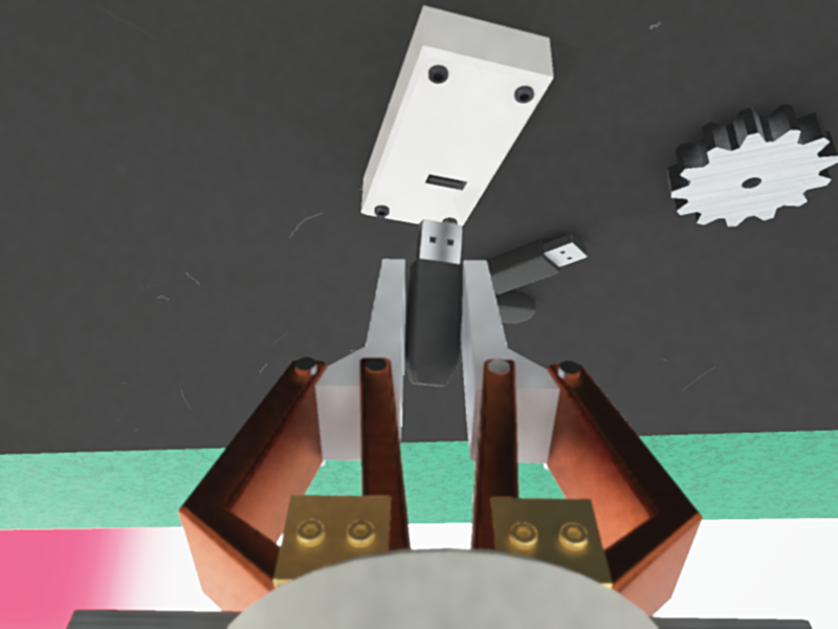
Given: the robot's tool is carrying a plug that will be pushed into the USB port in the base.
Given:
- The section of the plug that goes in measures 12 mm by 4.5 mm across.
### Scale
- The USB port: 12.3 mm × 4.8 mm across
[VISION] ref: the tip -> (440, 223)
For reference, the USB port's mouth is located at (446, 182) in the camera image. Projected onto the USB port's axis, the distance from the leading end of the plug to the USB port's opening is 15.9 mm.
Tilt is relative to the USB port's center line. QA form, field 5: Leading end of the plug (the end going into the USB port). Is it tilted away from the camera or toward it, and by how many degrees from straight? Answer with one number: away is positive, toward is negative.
-17.2°
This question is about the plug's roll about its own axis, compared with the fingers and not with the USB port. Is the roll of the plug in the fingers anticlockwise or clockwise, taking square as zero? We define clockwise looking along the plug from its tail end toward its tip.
Clockwise
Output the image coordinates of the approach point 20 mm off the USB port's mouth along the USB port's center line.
(446, 238)
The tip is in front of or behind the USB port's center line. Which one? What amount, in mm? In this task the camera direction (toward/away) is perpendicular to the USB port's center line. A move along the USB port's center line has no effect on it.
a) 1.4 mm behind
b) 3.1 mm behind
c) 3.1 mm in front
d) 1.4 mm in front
d
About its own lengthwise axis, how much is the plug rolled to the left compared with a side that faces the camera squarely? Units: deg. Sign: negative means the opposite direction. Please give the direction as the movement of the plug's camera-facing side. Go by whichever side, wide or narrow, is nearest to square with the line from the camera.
-16.0
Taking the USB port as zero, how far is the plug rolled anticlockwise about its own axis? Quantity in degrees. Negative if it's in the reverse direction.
0.0
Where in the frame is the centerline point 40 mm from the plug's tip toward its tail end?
(430, 362)
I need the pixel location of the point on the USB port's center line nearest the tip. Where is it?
(446, 226)
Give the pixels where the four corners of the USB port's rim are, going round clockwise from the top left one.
(428, 173), (468, 181), (462, 190), (424, 183)
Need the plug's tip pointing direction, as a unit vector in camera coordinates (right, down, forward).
[0.08, -0.98, 0.17]
